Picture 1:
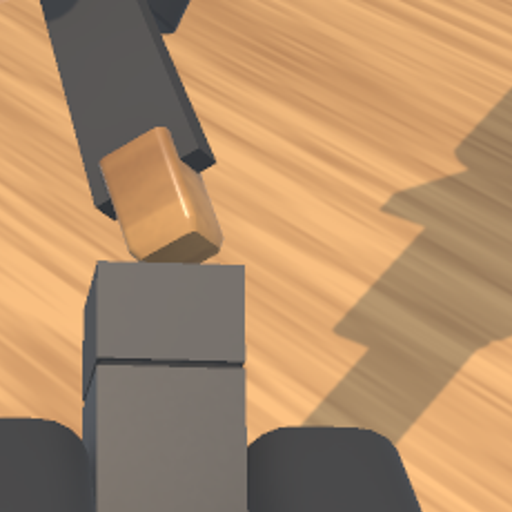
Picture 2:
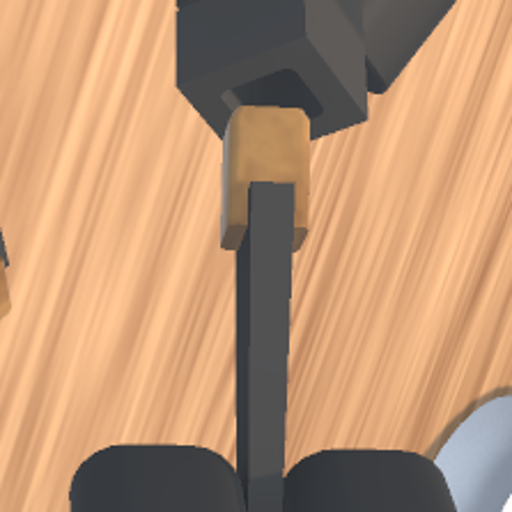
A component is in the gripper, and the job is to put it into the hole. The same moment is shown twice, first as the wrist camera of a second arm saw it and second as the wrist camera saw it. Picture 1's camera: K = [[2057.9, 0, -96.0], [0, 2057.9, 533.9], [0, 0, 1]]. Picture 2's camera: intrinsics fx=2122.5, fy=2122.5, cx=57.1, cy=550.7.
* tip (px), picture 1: [180, 256]
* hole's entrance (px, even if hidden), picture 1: [161, 288]
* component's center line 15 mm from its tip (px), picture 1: [130, 113]
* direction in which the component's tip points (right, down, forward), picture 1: [0.24, 0.89, -0.40]
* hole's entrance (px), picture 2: [273, 103]
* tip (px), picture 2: [266, 119]
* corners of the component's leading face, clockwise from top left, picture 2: [236, 105], [304, 108], [294, 133], [228, 130]
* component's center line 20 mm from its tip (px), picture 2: [261, 353]
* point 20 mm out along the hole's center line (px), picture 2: [279, 298]
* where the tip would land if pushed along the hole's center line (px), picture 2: [265, 91]
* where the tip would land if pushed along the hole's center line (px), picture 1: [180, 288]
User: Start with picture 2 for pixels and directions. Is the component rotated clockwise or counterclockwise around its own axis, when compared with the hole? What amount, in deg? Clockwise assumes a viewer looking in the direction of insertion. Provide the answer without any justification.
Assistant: clockwise, 35°
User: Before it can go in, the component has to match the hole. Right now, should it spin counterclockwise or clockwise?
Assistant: counterclockwise
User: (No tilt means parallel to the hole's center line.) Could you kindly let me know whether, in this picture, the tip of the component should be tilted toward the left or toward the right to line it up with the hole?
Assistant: The tip should be tilted toward the left.
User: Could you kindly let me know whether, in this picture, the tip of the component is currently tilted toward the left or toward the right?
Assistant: The tip is tilted toward the right.
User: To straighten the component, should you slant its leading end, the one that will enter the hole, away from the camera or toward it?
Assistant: away
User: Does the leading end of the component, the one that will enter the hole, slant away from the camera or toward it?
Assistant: toward
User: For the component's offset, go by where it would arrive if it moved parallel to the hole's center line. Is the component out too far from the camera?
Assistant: No
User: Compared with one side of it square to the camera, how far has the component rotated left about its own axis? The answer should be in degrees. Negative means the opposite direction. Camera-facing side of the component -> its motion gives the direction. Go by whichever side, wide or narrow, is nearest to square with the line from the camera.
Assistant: -7
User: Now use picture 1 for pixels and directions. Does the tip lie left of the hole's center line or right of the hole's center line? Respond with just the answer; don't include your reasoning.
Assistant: right
